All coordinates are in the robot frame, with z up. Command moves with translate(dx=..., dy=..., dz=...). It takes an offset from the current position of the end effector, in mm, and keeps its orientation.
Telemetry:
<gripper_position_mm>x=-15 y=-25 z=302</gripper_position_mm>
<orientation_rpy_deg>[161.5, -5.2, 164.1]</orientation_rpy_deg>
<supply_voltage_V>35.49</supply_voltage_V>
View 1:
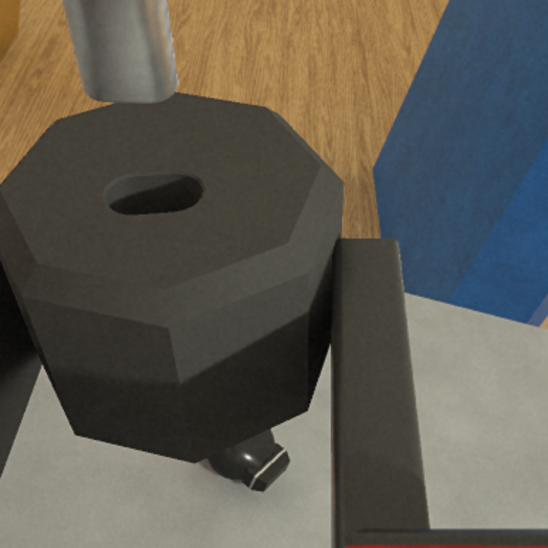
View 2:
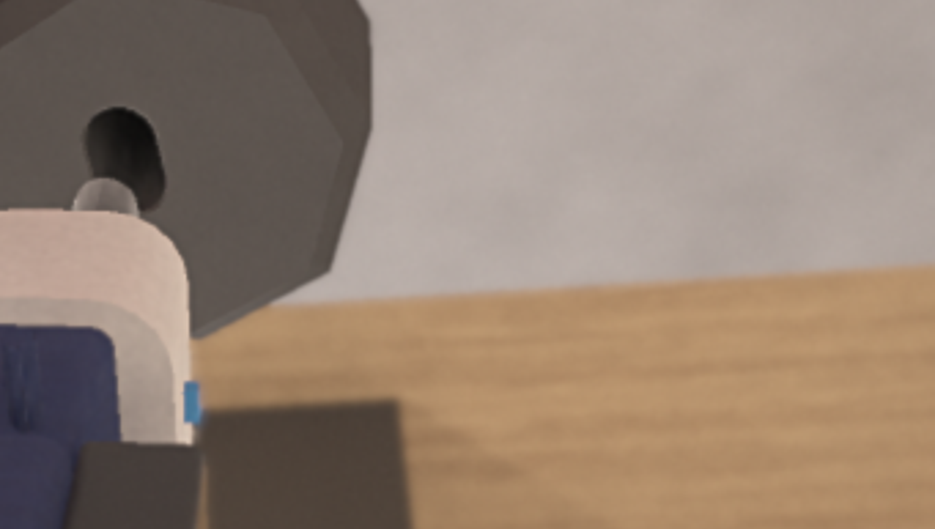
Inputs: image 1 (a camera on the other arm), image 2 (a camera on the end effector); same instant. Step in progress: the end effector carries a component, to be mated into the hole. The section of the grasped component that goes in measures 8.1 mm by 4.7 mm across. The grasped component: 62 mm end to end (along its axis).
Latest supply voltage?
35.49 V
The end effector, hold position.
translate(dx=0, dy=0, dz=0)
